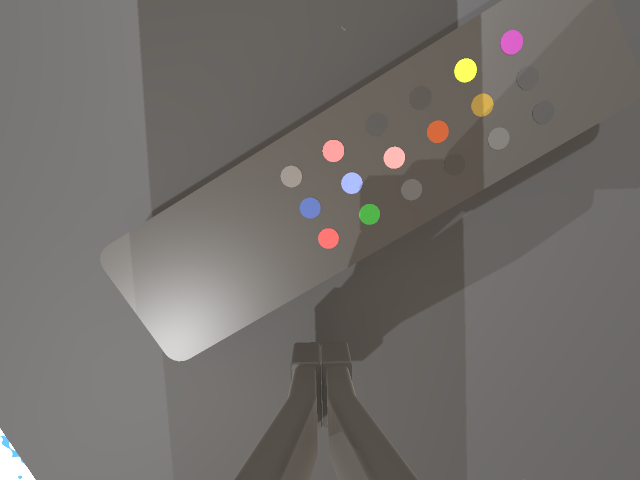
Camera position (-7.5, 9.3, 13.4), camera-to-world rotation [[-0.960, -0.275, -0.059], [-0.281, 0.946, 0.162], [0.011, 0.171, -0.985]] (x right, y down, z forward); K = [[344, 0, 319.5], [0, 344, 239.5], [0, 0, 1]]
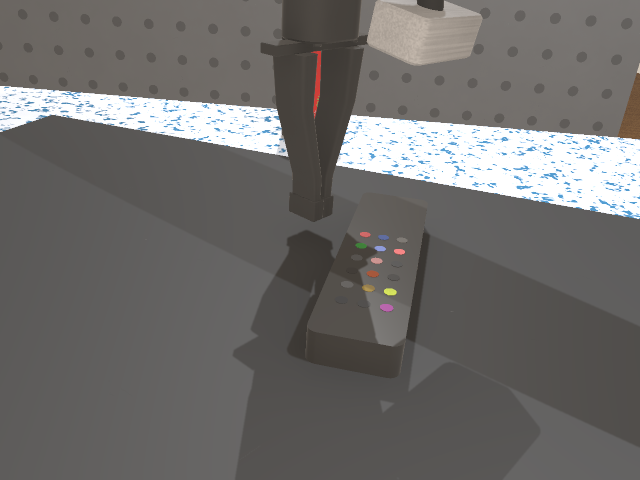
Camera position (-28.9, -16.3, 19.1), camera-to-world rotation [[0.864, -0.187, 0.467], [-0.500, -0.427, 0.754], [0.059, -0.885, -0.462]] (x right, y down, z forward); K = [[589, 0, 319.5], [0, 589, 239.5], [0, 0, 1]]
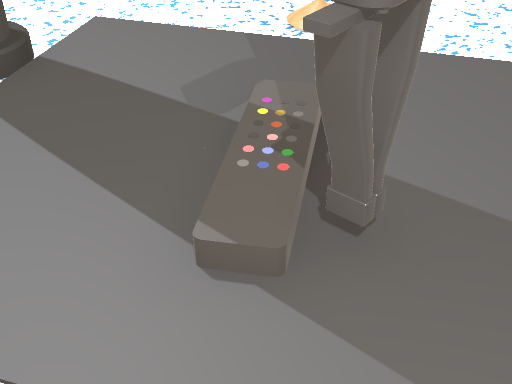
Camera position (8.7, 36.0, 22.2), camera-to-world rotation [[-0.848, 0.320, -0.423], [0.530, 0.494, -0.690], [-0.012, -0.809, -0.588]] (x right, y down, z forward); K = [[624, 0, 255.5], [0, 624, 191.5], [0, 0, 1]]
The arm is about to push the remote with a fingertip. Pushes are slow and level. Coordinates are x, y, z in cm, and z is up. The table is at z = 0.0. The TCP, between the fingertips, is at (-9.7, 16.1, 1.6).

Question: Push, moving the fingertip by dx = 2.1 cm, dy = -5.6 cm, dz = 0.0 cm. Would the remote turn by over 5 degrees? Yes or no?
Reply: Yes
